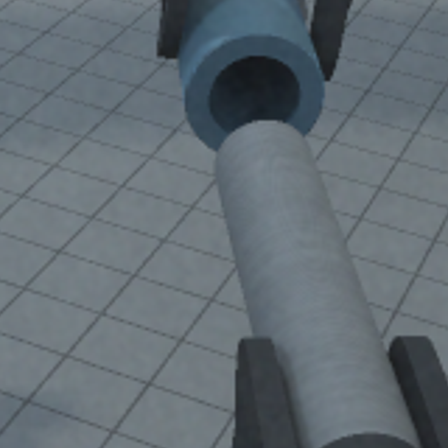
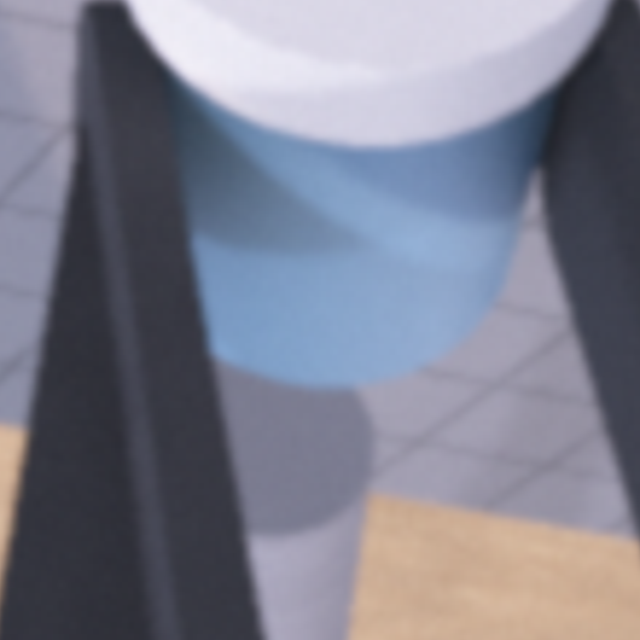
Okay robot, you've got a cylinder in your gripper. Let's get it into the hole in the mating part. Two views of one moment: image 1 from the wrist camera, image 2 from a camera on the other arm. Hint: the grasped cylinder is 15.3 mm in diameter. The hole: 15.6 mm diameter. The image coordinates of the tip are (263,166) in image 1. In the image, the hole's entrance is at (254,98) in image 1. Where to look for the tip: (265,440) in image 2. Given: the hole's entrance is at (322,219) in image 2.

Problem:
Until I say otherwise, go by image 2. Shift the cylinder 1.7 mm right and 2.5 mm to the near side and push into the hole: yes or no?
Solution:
No. That move goes the wrong way. Tilt the cylinder's rear end 2° to the far side, pivoting on its tip. Shift the cylinder 1.7 mm right and 2.5 mm to the far side. Then guide it straight in.
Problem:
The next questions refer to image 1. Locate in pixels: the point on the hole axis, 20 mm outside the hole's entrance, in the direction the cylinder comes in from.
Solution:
(267,152)
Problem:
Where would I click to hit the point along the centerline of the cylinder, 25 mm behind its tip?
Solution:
(286,242)
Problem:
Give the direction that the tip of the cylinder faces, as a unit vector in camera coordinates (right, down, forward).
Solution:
[0.00, -0.54, 0.84]
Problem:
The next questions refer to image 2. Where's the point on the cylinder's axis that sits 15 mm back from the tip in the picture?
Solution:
(258,530)
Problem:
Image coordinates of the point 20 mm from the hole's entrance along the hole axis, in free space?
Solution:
(302,356)
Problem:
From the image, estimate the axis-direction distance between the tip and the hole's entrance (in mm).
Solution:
29.1
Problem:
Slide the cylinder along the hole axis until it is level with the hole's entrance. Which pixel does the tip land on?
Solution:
(290,249)
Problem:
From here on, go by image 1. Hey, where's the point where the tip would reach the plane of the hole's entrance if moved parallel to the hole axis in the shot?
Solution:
(244,85)
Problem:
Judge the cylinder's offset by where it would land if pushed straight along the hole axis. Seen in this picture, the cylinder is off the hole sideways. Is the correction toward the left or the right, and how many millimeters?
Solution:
Toward the right, 1.2 mm
